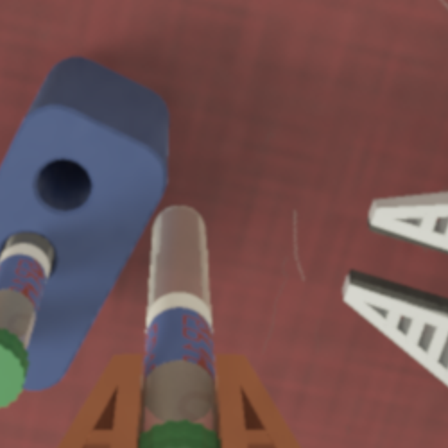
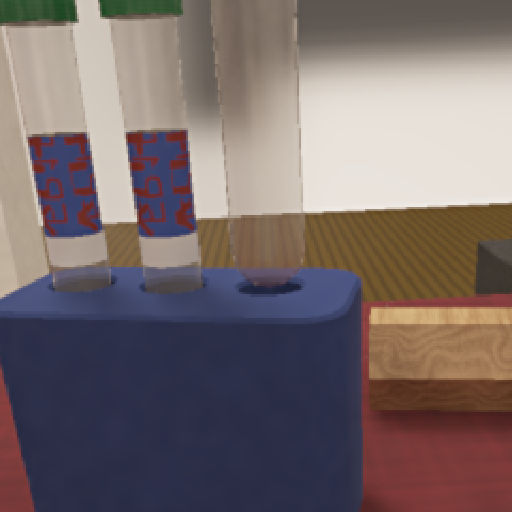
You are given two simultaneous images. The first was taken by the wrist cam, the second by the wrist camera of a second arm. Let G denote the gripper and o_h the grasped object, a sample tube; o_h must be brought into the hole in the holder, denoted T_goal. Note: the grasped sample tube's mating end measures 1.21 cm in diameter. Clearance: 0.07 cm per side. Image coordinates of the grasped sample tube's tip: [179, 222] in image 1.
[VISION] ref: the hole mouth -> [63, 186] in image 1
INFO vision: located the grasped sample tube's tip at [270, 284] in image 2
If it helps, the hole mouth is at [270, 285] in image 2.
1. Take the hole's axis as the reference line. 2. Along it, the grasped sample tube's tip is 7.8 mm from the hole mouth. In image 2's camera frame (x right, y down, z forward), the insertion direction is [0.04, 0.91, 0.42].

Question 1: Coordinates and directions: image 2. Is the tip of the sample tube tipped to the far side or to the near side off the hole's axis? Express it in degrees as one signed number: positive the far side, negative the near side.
0

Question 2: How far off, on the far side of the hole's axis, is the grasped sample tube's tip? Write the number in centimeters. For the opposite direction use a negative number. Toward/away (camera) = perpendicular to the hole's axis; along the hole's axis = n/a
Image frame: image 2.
-2.86

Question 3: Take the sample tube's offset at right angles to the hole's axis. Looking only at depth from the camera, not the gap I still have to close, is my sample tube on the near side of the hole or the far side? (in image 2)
It's on the near side.

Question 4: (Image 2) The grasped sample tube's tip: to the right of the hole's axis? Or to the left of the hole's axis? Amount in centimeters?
0.00 cm
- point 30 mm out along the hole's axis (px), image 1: [49, 233]
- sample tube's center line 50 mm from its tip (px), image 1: [179, 318]
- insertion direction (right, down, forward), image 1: [0.00, -0.33, 0.95]
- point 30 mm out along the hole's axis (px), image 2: [261, 131]
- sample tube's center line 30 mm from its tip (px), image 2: [258, 88]
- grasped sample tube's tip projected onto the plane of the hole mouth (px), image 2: [273, 329]
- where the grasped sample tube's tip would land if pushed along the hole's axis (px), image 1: [179, 210]
